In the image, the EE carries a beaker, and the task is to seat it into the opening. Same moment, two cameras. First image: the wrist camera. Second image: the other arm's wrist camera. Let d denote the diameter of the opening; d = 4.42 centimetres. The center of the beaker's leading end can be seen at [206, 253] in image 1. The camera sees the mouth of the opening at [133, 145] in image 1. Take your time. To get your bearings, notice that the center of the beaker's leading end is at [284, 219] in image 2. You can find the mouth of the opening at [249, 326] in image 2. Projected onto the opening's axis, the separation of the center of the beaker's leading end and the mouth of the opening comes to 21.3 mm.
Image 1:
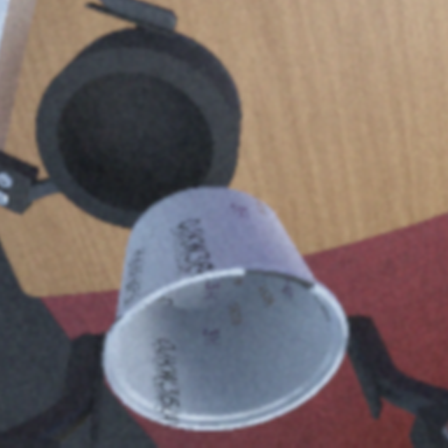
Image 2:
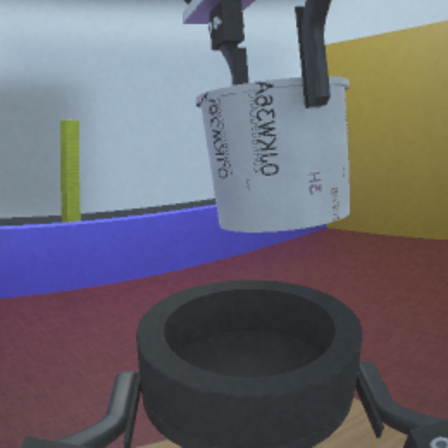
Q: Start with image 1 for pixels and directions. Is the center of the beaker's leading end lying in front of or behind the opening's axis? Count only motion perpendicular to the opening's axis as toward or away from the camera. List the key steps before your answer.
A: Image 1: leading end at [206, 253], opening at [133, 145]
Image 2: leading end at [284, 219], opening at [249, 326]
Let g be the gap along the axis, d the offset away from image 1's camera, and s the offset to the right in image 1
s ≈ 26.6 mm
In image 1 it looks 18.1 mm out along the axis: 0.48 g + 0.87 d - 0.14 s = 18.1
In image 2 it looks 33.1 mm out along the axis: 0.84 g + 0.07 d + 0.54 s = 33.1
Solving: g = 21.2 mm, d = 13.4 mm
Answer: Behind

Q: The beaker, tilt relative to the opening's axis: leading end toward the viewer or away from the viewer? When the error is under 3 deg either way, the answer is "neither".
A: Away

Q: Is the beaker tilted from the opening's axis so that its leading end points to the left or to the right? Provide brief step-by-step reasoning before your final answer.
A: Leading end at [206, 253]
30 mm back along its center line: [222, 329]
If it were straight, that would be at [192, 330]
The difference has a component of 27.5 px to the right
At about 4.75 px/mm, that's 27.5 / 4.75 = 5.8 mm
Its tail end leans asin(5.8 / 30) = 11° that way, so its leading end points to the left
Answer: Left
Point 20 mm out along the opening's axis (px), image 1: [116, 179]
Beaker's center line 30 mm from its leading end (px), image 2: [275, 123]
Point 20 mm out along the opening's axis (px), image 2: [251, 260]
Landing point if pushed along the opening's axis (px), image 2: [283, 280]
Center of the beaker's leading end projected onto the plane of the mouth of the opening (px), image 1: [213, 210]

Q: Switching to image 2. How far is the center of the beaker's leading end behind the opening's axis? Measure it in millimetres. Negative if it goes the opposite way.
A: 28.5
